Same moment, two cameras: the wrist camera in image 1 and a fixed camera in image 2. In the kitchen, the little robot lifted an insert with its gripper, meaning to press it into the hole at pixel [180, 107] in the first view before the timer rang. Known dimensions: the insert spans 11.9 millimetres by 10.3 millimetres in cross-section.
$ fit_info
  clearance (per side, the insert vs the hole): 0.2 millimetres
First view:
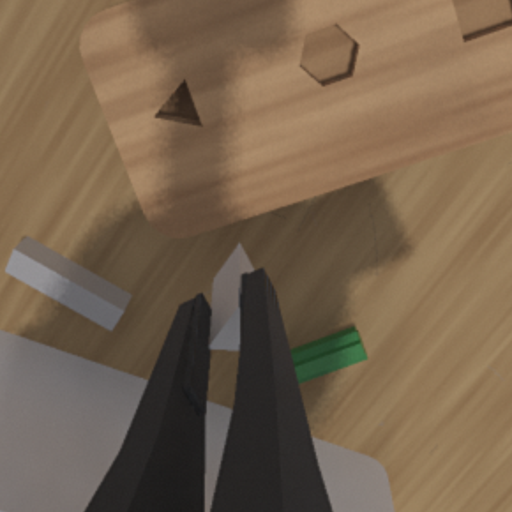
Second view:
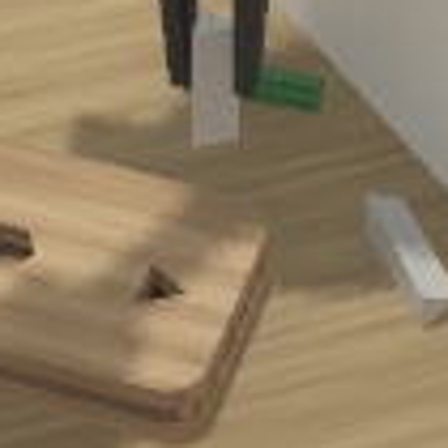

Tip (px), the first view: (238,268)
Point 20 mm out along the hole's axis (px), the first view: (168,121)
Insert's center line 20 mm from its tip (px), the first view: (237,304)
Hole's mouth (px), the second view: (158,286)
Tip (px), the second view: (211,133)
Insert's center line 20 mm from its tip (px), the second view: (211,70)
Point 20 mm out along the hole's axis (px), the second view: (156,229)
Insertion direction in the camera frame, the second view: [-0.02, 0.77, 0.63]
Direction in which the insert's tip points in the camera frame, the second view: [-0.02, 0.83, 0.56]
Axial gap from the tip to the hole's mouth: 9.7 mm
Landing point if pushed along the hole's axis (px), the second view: (211,160)
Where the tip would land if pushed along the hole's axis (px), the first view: (240,255)

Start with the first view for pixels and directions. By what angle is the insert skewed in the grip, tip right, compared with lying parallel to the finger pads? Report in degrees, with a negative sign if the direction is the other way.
0

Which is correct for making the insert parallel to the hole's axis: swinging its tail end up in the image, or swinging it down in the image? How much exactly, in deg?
4 degrees up

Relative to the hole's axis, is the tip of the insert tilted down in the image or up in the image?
Up

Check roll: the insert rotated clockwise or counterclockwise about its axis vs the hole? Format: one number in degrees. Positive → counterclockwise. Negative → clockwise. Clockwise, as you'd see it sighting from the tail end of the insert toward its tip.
+7

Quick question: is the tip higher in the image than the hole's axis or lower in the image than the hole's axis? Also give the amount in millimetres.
38.3 mm lower

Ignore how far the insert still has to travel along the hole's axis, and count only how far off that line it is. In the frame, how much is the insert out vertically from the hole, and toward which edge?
38.3 mm, toward the bottom edge

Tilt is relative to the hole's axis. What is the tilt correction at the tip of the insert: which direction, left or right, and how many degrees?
Right, 3°

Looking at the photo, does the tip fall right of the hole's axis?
Yes

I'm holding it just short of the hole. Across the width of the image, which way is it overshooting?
To the right.

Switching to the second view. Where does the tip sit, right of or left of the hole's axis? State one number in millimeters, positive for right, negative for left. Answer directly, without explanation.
+13.3

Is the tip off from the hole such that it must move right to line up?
No
